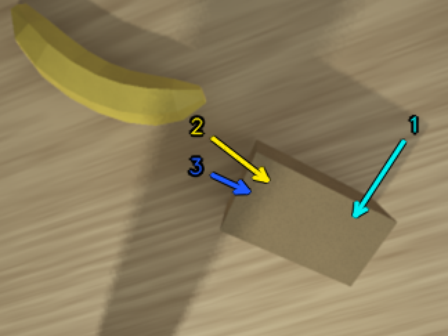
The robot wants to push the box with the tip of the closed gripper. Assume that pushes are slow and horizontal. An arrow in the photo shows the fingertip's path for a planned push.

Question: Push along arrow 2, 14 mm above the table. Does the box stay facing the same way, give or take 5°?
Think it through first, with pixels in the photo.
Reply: The push goes from [213, 138] to [266, 180].
In the photo, it goes mostly right.
The center of mass is at [303, 212]. Projected to the push's height, it's at [301, 206].
The push's line passes through the center of mass.
Pushing right, through the center of mass, slides it with almost no turn.
Answer: Yes
